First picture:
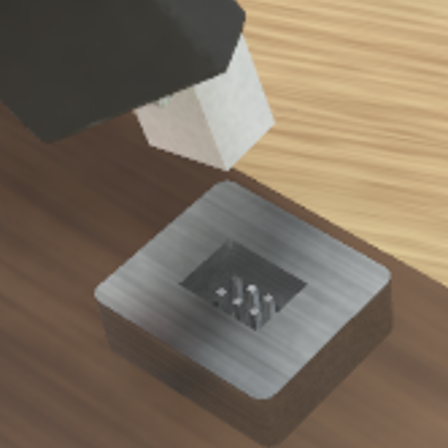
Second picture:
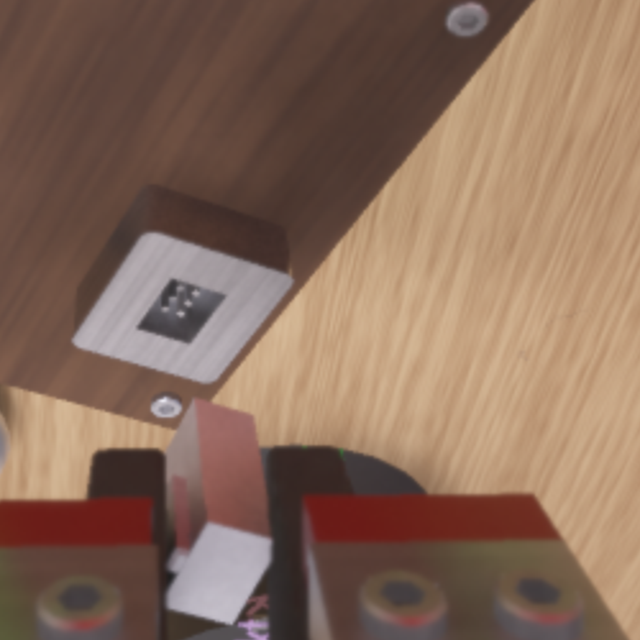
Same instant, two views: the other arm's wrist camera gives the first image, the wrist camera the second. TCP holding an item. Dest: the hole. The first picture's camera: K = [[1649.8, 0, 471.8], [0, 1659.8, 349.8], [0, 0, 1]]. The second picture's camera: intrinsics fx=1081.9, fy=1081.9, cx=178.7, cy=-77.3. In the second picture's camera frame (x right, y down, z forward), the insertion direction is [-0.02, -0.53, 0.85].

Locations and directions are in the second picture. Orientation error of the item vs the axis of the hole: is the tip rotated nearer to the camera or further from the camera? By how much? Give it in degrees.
Further, 12°
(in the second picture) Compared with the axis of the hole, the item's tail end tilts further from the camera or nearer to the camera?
Nearer
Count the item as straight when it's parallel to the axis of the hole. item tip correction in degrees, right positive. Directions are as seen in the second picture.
2
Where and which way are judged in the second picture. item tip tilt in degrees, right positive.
-2
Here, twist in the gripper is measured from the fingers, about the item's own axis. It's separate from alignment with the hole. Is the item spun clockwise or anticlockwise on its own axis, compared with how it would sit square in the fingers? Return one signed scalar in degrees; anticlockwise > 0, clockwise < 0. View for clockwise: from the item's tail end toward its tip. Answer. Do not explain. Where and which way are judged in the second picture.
-23
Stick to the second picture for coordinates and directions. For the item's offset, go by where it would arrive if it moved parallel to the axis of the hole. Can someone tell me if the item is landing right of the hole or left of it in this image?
It's landing right of it.
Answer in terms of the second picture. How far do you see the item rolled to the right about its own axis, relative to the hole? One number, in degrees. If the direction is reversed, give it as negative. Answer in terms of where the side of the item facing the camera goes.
-2
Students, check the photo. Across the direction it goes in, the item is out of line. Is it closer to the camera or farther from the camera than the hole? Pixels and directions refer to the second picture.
Closer
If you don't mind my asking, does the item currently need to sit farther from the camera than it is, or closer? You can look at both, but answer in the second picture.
farther
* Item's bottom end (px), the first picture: (213, 136)
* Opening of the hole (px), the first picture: (243, 284)
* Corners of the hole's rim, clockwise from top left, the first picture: (178, 284), (229, 238), (308, 283), (257, 331)
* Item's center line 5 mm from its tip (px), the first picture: (194, 90)
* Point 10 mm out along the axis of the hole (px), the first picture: (231, 208)
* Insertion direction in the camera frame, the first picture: [0.00, 0.63, 0.78]
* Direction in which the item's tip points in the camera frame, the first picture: [0.20, 0.67, 0.71]
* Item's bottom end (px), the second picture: (205, 436)
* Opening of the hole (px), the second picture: (180, 312)
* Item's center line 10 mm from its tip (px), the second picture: (214, 522)
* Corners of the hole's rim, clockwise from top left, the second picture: (171, 277), (227, 295), (190, 344), (135, 328)
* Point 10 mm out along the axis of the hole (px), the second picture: (183, 390)
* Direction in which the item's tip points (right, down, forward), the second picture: [-0.06, -0.35, 0.94]
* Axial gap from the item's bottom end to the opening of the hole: 16.2 mm
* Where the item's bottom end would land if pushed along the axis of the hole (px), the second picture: (199, 303)
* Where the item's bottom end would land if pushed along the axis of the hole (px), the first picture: (234, 265)
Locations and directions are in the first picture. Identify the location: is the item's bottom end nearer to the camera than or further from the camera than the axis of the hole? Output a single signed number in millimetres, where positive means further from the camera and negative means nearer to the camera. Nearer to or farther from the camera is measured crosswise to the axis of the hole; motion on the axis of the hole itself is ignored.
2.5
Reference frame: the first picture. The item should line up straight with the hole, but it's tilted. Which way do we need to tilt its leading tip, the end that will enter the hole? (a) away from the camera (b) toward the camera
a
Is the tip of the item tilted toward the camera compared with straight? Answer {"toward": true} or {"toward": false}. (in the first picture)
{"toward": true}
